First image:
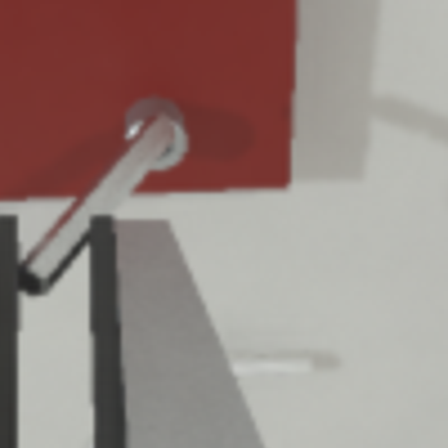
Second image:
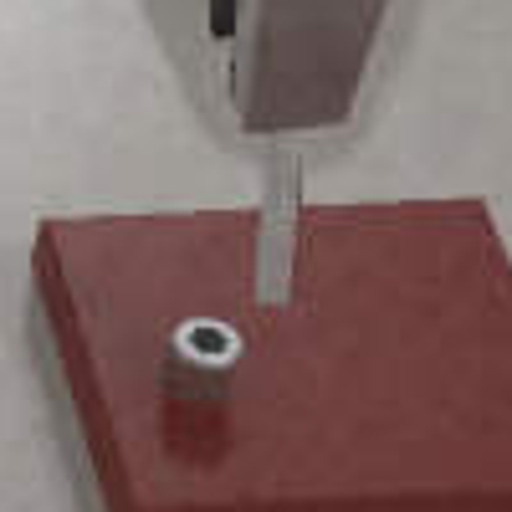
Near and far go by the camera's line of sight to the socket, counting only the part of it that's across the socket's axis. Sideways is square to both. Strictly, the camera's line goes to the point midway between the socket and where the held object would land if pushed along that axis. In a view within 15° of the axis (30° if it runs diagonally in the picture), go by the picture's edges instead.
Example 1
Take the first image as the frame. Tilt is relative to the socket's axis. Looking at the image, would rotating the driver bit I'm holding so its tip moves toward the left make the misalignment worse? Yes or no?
No
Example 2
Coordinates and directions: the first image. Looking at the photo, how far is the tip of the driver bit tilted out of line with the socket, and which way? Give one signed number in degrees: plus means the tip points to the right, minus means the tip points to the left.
27°
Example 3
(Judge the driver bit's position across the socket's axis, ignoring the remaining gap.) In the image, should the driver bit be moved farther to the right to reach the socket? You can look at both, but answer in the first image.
No
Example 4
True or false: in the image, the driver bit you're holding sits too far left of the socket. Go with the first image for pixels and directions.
False
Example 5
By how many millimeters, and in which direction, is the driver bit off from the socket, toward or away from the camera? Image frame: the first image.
5.4 mm toward the camera
